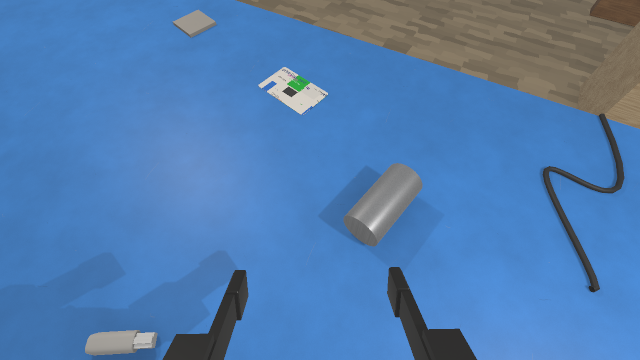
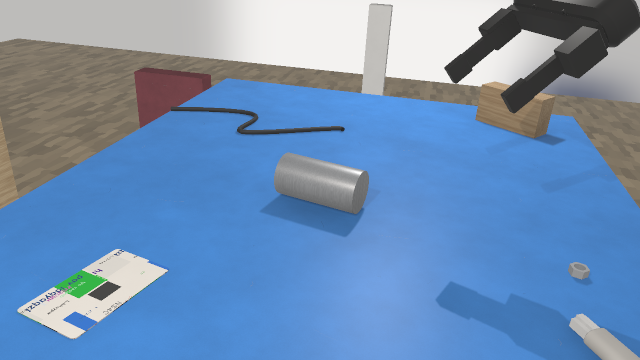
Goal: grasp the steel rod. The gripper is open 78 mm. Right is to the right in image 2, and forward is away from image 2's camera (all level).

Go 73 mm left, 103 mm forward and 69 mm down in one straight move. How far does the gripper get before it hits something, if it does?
All the way
